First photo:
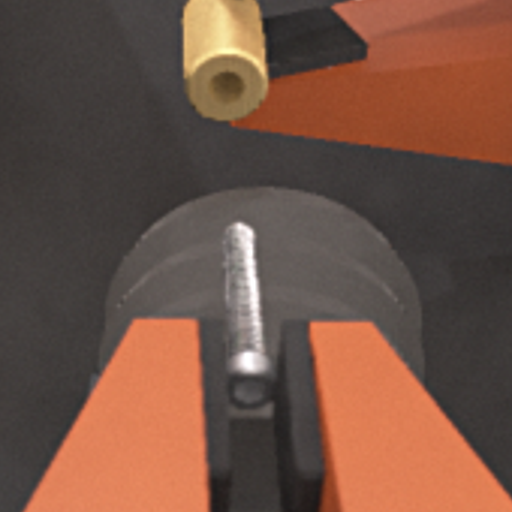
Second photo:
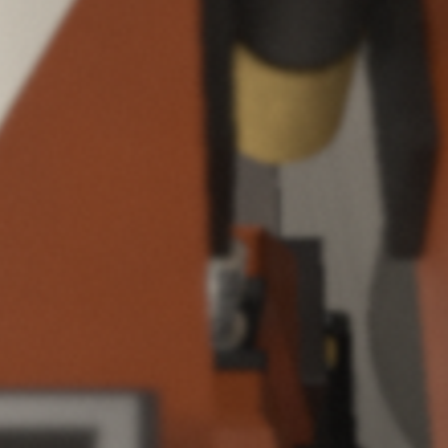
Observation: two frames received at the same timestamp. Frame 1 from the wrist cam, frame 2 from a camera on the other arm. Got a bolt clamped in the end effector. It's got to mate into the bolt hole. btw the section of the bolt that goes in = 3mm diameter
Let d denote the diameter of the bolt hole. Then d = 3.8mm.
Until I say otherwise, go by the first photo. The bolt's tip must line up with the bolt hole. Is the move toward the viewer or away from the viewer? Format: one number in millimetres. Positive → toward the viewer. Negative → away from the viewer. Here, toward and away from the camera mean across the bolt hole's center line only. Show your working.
The first photo: tip at (238, 236), bolt hole at (226, 87)
The second photo: tip at (229, 251), bolt hole at (280, 106)
Let g be the gap along the axis, d the offset away from the first photo's camera, and s the offset to the right in the first photo
s ≈ 0.1 mm
In the first photo it looks 13.2 mm out along the axis: 0.51 g + 0.86 d = 13.2
In the second photo it looks -2.0 mm across the axis (right is positive): 1.0 d + 0.07 s = -2.0
Solving: g = 29.3 mm, d = -2.0 mm
Answer: -2.0
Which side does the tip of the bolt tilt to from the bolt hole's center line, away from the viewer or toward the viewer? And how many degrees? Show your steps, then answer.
If it were straight, the bolt would be seen about 36° from end-on
It's seen about 36° from end-on
Its tail end leans 36 - 36 = 0°
Answer: 0°
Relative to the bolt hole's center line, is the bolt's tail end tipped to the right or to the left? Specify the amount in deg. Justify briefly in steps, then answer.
Tip at (238, 236)
20 mm back along its center line: (249, 382)
If it were straight, that would be at (248, 382)
The difference has a component of 0.2 px to the right
At about 12.27 px/mm, that's 0.2 / 12.27 = 0.0 mm
Its tail end leans asin(0.0 / 20) = 0° that way
Answer: 0°
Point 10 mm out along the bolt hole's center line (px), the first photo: (230, 140)
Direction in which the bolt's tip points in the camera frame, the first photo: [0.00, -0.71, 0.71]
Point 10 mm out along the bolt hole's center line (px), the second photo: (270, 163)
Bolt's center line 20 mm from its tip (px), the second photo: (217, 329)
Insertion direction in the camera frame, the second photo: [0.04, -0.42, -0.91]
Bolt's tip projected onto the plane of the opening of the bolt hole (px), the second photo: (250, 104)
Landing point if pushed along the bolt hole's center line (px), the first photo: (226, 70)
